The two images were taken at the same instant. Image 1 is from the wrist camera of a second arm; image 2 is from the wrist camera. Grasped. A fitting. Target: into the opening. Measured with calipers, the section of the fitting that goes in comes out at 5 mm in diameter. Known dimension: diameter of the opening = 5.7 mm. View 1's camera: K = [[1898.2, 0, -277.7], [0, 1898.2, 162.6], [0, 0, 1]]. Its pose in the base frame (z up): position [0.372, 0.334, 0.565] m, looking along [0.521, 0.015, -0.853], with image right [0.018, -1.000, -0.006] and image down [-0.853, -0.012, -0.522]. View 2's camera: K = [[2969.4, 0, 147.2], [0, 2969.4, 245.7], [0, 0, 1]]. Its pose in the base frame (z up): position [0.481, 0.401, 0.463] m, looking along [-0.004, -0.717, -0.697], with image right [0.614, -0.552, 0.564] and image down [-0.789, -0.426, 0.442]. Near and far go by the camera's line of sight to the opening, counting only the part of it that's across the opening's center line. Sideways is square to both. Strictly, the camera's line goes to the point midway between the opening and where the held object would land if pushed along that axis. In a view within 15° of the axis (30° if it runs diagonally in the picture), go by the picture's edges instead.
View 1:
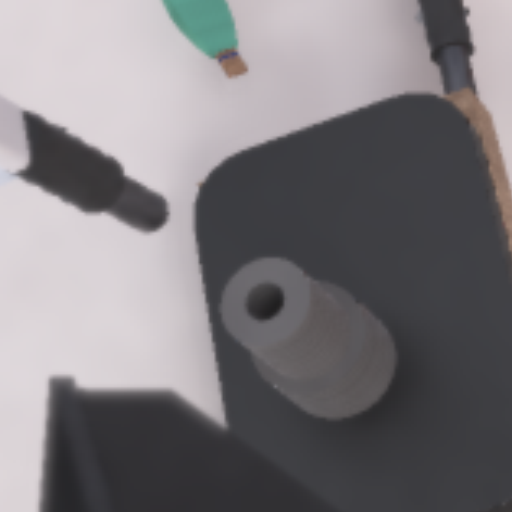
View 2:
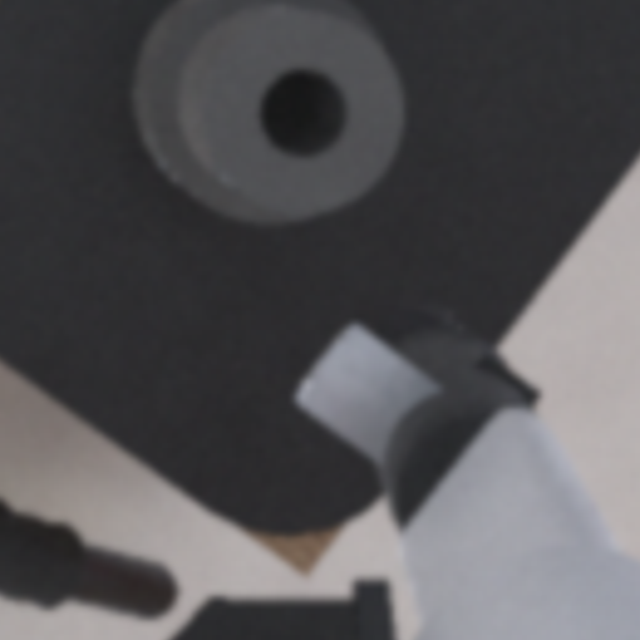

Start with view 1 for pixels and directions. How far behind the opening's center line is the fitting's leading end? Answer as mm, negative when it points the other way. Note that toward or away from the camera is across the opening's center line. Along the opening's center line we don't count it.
-9.0

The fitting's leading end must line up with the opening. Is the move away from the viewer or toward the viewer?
away

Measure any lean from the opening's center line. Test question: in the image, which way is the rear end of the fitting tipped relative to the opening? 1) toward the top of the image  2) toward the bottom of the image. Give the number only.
2

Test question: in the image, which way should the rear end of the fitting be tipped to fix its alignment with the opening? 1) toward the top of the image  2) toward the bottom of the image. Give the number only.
1
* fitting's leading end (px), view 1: (154, 215)
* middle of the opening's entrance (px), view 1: (264, 301)
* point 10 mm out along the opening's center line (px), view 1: (233, 274)
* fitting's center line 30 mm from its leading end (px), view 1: (15, 139)
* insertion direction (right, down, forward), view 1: [0.62, 0.40, 0.68]
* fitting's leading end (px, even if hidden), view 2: (418, 350)
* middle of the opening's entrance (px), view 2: (303, 113)
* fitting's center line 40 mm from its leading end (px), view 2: (505, 561)
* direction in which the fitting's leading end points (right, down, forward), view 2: [0.01, -0.16, 0.99]
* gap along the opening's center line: 44.1 mm
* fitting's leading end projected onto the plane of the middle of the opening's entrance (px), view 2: (289, 253)
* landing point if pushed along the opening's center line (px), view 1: (307, 342)

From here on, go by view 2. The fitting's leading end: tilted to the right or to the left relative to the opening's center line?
right

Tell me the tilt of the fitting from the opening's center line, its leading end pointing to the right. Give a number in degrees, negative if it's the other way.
6.3
